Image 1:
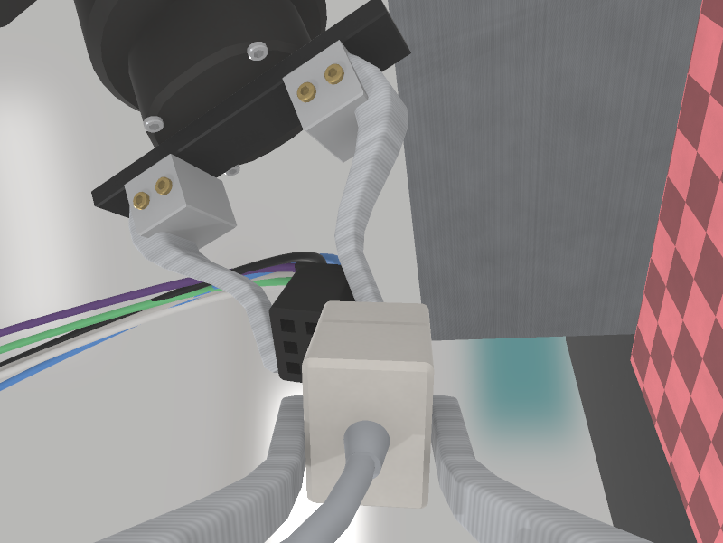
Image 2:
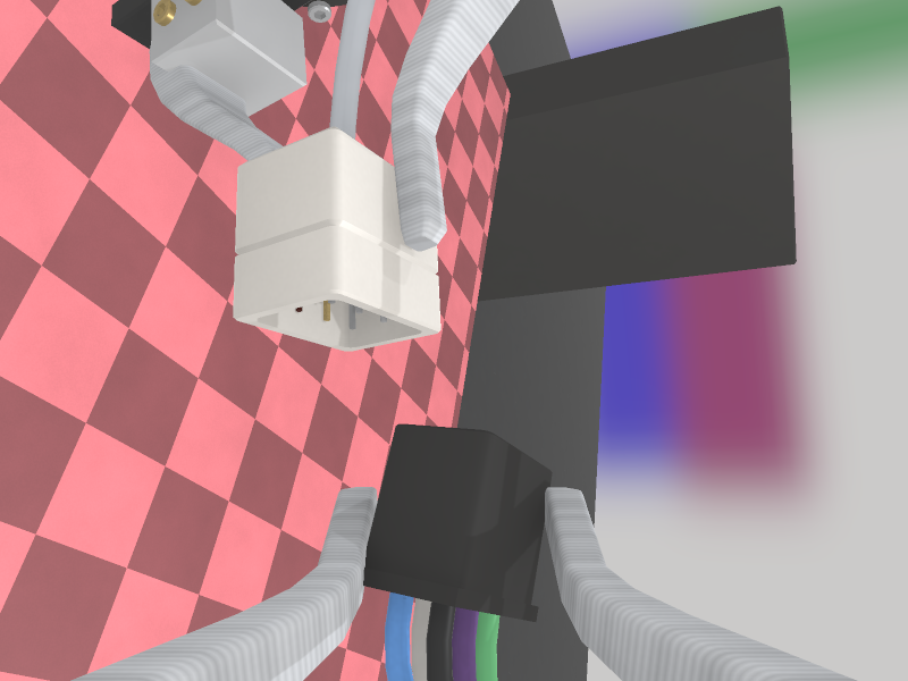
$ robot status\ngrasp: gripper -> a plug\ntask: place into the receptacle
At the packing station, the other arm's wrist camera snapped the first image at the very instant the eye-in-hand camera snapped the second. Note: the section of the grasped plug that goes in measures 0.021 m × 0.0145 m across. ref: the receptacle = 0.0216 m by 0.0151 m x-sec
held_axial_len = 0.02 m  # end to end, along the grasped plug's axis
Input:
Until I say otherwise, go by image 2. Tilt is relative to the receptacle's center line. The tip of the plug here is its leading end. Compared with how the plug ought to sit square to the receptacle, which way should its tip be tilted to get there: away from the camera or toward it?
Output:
Toward it

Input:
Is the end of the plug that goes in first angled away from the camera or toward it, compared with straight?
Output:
away

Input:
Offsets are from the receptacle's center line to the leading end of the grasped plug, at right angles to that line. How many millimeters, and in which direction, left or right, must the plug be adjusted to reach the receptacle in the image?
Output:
18.4 mm, left

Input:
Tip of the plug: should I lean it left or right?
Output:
Left.

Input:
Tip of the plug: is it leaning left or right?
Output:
Right.

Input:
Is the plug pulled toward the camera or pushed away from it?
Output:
pulled
